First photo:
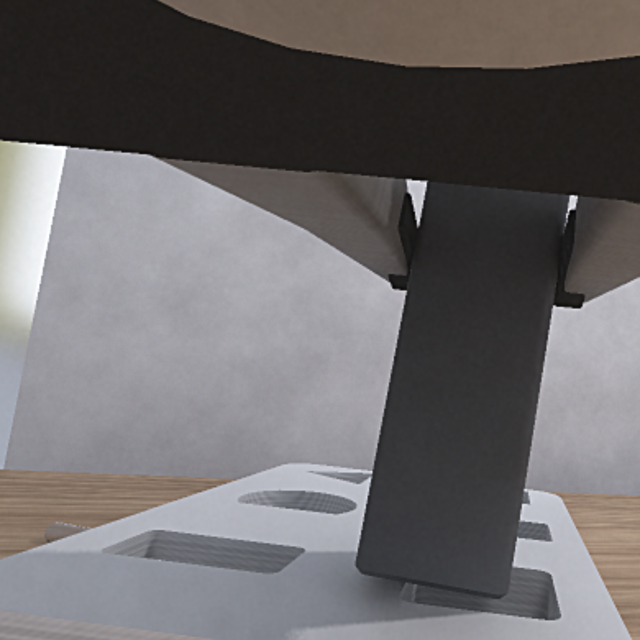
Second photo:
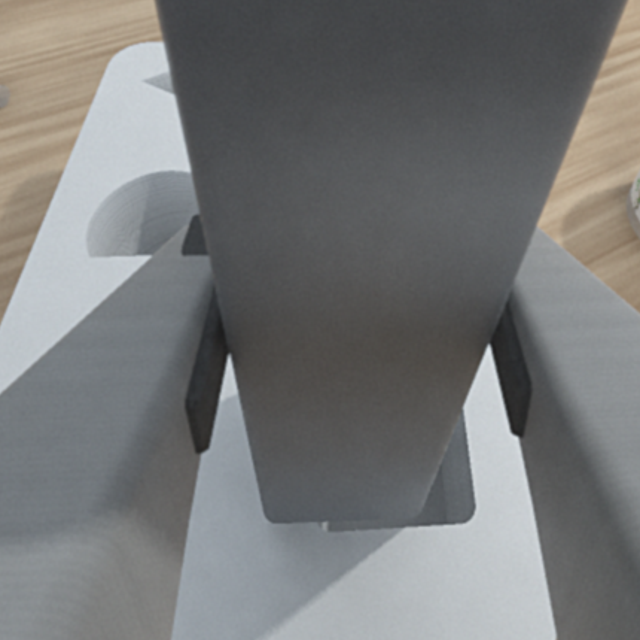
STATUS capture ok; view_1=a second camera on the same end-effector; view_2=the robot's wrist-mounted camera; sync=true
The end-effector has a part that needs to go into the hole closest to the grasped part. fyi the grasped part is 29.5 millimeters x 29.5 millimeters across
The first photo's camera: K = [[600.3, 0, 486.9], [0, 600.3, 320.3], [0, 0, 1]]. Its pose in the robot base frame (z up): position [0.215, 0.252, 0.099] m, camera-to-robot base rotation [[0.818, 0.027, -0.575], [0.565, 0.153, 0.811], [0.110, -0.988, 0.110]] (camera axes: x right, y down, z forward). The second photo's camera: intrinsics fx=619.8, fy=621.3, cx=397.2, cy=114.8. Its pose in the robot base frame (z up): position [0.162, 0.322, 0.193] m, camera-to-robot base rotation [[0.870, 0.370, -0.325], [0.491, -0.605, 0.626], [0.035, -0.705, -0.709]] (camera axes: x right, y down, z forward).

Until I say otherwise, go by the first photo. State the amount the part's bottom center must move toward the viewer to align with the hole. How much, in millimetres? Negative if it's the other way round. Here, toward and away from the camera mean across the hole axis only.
0.8
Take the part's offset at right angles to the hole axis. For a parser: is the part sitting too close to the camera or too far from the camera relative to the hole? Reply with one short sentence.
It is too far from the camera.
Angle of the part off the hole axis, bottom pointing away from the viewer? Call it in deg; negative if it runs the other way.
-1
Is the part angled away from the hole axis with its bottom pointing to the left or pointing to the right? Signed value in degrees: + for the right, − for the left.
-3
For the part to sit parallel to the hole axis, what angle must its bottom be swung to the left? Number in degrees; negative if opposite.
-3
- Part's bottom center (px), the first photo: (437, 567)
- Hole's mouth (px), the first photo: (482, 584)
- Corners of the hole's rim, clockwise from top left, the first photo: (420, 555), (550, 571), (562, 622), (396, 600)
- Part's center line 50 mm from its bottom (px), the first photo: (477, 331)
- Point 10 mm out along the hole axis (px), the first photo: (487, 534)
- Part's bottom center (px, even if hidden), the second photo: (344, 436)
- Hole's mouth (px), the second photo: (392, 439)
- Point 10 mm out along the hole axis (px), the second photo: (394, 421)
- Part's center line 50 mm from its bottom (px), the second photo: (354, 308)
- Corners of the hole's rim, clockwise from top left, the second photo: (319, 367), (457, 361), (478, 523), (314, 533)
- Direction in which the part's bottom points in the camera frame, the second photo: [-0.09, 0.72, 0.69]
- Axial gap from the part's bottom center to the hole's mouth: 2.1 mm
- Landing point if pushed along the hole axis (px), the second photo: (344, 439)
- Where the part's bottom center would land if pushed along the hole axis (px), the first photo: (436, 578)
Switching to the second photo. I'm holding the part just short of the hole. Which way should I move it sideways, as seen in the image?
Right.
